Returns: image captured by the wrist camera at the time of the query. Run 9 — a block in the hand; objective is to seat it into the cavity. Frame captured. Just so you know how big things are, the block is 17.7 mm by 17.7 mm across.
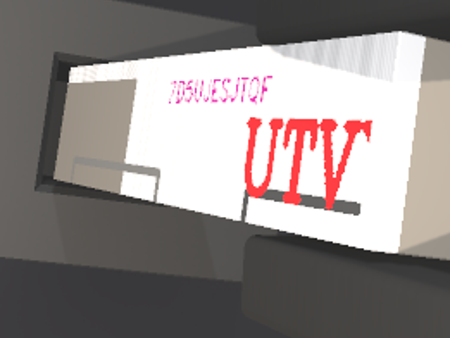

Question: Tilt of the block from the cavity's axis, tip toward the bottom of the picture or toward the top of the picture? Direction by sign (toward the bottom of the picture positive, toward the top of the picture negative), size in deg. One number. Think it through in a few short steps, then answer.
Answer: Tip at (114, 131)
50 mm back along its center line: (263, 141)
If it were straight, that would be at (227, 137)
The difference has a component of 4.5 px toward the bottom of the picture
At about 8.72 px/mm, that's 4.5 / 8.72 = 0.5 mm
Its back end leans asin(0.5 / 50) = 1° that way, so its tip points toward the top of the picture
So: -1
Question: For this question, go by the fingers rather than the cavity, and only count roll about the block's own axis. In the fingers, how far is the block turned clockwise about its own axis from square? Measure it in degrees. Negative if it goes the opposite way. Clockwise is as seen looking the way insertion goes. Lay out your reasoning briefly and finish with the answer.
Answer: Across its tip, its midline runs from (105, 186) to (122, 77)
Square in the fingers, that would run from (110, 186) to (117, 76)
So it's rolled about 5° clockwise
So: 5
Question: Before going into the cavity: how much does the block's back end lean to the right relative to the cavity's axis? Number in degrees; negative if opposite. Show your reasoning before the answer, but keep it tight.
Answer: Tip at (114, 131)
50 mm back along its center line: (263, 141)
If it were straight, that would be at (227, 137)
The difference has a component of 37.0 px to the right
At about 8.09 px/mm, that's 37.0 / 8.09 = 4.6 mm
Its back end leans asin(4.6 / 50) = 5° that way, so its tip points to the left
So: 5
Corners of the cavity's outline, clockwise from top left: (60, 59), (178, 79), (161, 199), (42, 184)
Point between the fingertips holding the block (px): (314, 142)
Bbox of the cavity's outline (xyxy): [42, 59, 178, 199]
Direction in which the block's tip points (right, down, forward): [-0.39, 0.01, 0.92]
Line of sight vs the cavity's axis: 15°
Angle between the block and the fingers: 4°
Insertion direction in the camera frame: [-0.30, 0.02, 0.95]
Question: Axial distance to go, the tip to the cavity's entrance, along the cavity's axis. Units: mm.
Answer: Hard to tell from nearly end-on: roughly 0 to 6 mm. A look from the side would settle it.
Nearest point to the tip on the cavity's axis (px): (114, 130)
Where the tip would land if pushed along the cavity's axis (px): (112, 131)
